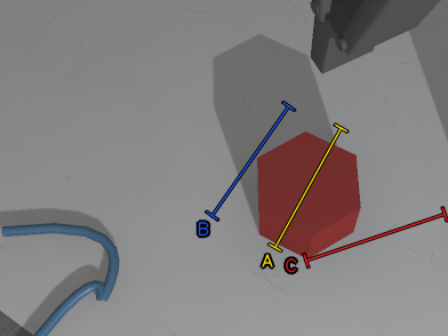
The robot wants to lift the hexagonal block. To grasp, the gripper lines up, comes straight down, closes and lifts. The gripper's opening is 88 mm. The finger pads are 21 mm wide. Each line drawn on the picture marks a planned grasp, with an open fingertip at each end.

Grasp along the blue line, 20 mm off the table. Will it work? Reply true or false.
false
